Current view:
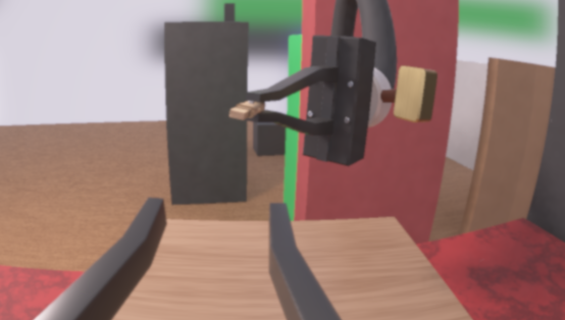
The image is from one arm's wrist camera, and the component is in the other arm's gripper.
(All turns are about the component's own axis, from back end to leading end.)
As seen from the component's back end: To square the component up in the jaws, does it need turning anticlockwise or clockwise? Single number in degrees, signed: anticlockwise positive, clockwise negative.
-7
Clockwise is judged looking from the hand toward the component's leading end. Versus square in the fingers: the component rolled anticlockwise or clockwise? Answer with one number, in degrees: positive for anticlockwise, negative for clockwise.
7
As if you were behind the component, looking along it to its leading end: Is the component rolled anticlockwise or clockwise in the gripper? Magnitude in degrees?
7 degrees anticlockwise
